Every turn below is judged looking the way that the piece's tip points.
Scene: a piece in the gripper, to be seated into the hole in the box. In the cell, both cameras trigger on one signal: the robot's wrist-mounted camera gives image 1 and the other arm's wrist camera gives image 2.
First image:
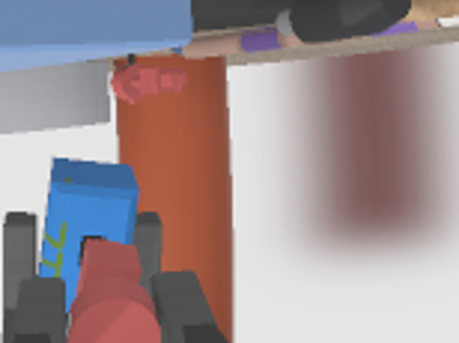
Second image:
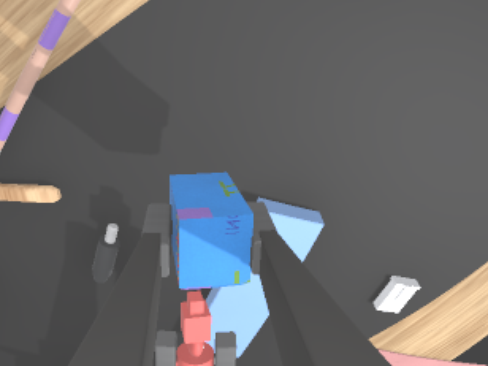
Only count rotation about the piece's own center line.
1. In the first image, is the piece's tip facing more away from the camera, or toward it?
away
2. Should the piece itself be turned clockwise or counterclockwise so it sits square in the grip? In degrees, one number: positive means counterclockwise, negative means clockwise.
12
